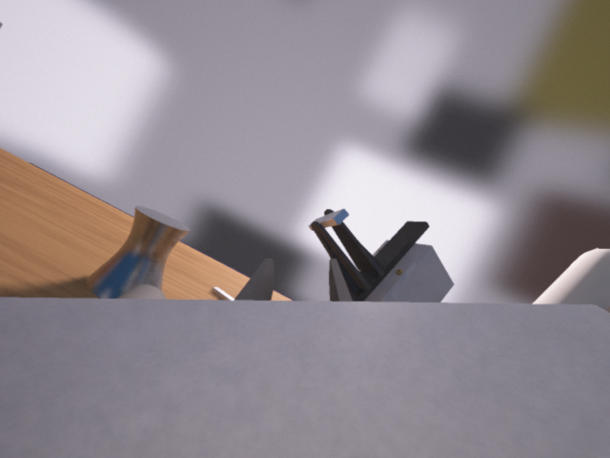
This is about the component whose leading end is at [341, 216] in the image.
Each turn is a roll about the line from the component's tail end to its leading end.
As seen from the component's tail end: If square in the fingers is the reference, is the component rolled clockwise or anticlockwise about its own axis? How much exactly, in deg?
0°
